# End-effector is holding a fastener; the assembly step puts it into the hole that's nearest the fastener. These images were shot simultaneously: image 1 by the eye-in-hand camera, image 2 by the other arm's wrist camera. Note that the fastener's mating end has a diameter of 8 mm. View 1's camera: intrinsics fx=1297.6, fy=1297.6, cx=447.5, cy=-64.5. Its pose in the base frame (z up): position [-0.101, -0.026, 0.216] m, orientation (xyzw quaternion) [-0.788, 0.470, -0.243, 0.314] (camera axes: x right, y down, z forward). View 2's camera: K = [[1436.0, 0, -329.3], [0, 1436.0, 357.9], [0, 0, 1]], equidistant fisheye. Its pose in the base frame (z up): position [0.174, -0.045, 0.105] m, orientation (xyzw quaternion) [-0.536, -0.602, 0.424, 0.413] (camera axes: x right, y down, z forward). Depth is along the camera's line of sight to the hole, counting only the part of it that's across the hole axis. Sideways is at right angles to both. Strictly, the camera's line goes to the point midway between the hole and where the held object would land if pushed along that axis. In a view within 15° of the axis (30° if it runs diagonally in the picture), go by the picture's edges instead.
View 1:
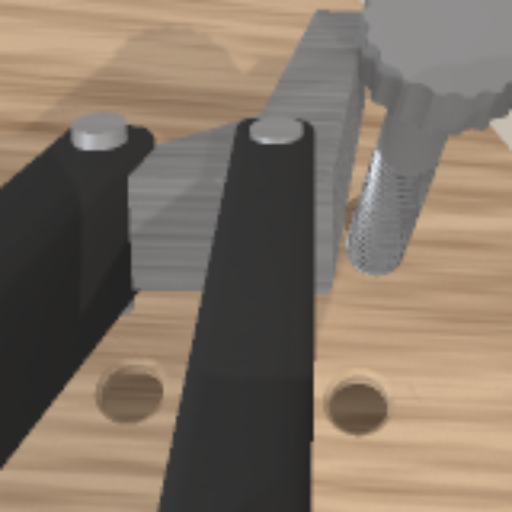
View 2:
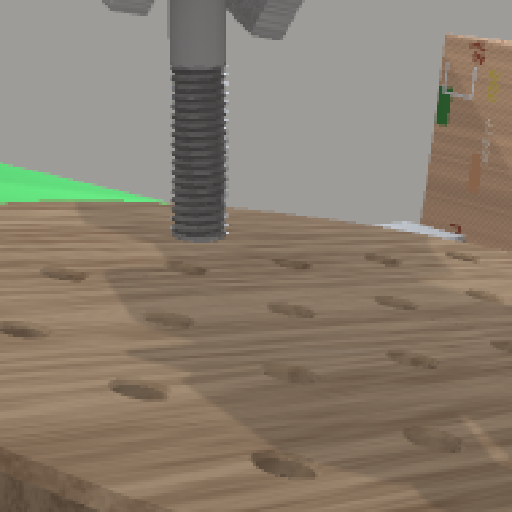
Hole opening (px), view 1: [359, 401]
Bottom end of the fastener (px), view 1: [373, 250]
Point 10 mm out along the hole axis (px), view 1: [362, 365]
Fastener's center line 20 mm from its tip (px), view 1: [403, 164]
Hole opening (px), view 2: [141, 389]
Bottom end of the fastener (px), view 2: [199, 235]
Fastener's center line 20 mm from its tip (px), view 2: [198, 90]
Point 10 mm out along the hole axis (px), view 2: [150, 323]
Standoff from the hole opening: 24.9 mm
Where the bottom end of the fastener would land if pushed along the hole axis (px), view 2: [174, 407]
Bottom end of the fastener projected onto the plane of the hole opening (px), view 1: [365, 346]
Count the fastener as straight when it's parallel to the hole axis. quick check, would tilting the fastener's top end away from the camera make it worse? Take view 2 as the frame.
no
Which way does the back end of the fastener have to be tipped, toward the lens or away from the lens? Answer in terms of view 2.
Away from the lens
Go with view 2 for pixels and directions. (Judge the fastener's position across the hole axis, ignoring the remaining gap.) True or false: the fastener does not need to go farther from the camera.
False
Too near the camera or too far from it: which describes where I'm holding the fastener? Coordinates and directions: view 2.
Too near the camera.
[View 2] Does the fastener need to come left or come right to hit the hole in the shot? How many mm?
Left, 5.3 mm
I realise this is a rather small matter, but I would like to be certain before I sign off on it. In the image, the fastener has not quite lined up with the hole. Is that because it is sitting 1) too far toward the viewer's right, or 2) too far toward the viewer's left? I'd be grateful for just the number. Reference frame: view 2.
1
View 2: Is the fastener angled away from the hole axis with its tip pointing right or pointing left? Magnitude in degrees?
7° right
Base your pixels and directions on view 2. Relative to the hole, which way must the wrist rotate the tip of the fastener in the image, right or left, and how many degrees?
Left, 7 degrees
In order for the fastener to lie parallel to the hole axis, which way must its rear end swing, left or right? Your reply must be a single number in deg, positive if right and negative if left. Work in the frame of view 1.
-8
